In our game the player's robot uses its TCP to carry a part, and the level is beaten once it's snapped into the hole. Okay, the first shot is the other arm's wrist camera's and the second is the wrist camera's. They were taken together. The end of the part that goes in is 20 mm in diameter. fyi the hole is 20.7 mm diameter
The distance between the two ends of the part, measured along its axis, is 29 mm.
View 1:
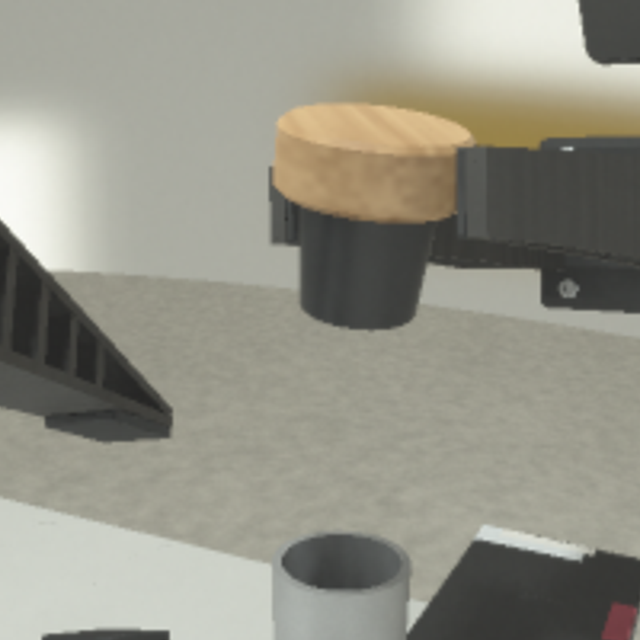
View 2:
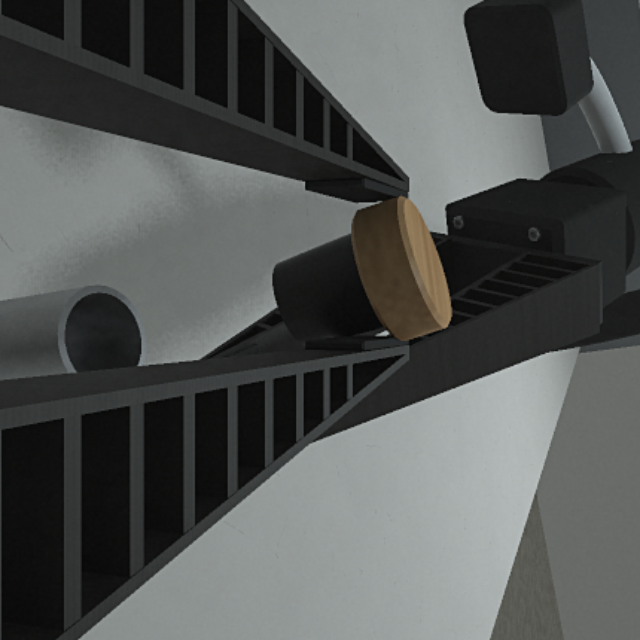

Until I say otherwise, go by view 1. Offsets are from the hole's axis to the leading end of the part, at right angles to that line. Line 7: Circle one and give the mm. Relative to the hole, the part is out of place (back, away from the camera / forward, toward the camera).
Forward, toward the camera, 0.6 mm
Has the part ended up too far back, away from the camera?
No
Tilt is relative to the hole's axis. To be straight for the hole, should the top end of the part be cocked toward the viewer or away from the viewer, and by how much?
Away from the viewer, 11°
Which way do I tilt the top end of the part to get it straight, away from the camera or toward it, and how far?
Away from the camera, 11 degrees
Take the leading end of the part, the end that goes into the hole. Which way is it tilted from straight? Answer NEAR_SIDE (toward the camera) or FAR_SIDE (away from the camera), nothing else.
FAR_SIDE
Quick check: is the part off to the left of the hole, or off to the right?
It's off to the right.
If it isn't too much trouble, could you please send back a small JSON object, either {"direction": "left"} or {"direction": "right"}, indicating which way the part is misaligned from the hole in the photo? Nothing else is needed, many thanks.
{"direction": "right"}
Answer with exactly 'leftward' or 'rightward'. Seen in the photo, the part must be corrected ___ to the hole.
leftward
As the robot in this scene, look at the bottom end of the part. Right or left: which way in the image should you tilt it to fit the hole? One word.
right
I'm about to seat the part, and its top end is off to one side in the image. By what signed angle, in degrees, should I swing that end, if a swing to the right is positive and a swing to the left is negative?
-4°
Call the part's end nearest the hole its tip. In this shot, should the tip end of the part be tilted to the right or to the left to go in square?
It should be tilted to the right.
